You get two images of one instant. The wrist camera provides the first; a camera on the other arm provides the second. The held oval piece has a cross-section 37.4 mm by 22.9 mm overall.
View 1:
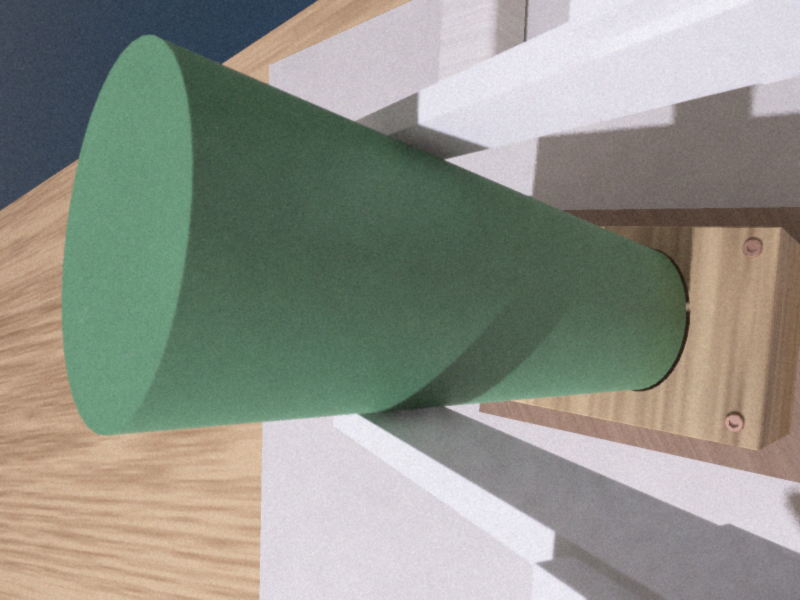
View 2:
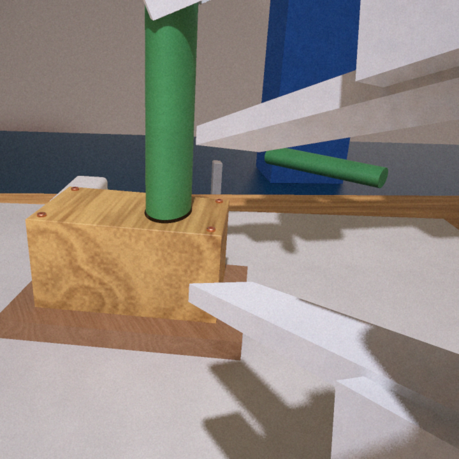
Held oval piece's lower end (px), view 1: [640, 319]
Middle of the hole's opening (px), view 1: [642, 319]
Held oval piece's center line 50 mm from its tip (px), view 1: [557, 305]
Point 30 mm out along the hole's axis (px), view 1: [598, 312]
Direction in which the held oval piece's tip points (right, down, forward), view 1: [0.63, 0.08, 0.77]
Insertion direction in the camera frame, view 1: [0.63, 0.07, 0.77]
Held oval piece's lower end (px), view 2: [168, 207]
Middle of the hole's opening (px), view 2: [168, 210]
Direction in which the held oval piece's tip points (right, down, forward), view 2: [-0.07, 0.92, 0.38]
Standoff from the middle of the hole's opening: 2 mm
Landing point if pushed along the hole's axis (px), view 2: [168, 209]
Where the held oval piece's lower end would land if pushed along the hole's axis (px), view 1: [642, 319]
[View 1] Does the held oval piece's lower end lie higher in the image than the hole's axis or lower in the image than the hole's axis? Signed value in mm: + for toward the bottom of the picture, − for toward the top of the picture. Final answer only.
0
